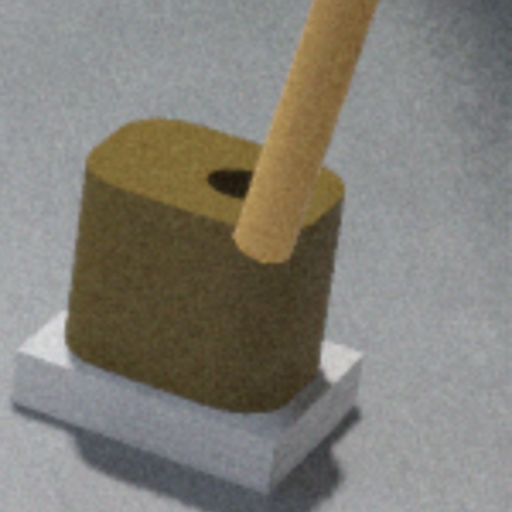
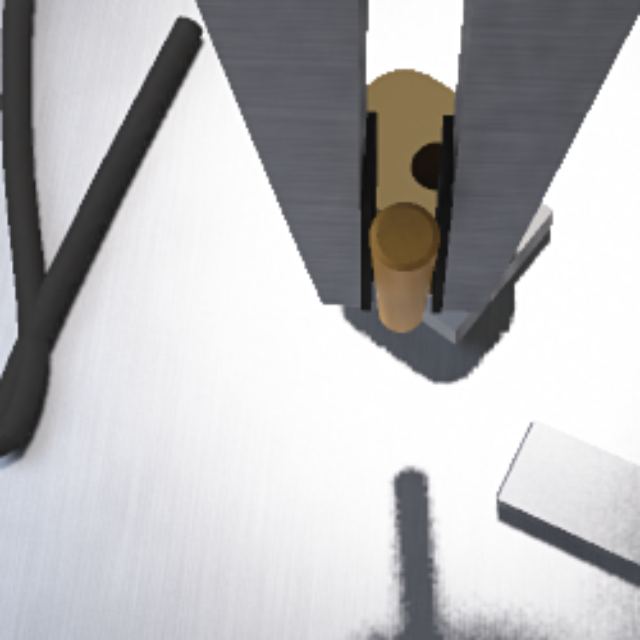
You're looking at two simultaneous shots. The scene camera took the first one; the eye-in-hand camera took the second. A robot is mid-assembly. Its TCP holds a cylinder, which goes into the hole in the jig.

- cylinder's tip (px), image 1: [261, 247]
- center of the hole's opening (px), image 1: [242, 184]
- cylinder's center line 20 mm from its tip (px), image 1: [299, 137]
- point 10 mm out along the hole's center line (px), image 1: [251, 121]
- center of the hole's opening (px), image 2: [437, 166]
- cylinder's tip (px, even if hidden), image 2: [401, 310]
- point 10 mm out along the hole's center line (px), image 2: [435, 140]
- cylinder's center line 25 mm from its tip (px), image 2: [402, 293]
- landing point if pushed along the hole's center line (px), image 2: [403, 321]
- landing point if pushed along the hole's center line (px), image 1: [256, 284]
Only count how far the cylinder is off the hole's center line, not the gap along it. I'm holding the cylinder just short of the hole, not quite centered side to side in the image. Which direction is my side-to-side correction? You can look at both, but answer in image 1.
Leftward.
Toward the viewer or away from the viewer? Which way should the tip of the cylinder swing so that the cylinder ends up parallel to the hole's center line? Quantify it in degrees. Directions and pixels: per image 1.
toward, 12°
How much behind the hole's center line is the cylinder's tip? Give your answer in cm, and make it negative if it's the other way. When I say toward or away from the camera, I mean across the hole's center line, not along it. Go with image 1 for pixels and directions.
-3.1
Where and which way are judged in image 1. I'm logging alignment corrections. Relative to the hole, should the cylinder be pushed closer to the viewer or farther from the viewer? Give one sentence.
It should be pushed farther from the viewer.
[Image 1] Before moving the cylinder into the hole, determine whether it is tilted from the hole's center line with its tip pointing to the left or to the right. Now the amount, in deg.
left, 8°
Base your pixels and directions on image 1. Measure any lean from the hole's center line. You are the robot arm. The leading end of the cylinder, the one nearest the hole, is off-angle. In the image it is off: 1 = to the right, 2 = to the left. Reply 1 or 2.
2
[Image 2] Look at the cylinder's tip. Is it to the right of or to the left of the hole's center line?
left
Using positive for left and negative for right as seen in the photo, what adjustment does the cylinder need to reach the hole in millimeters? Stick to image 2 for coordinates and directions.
-10 mm
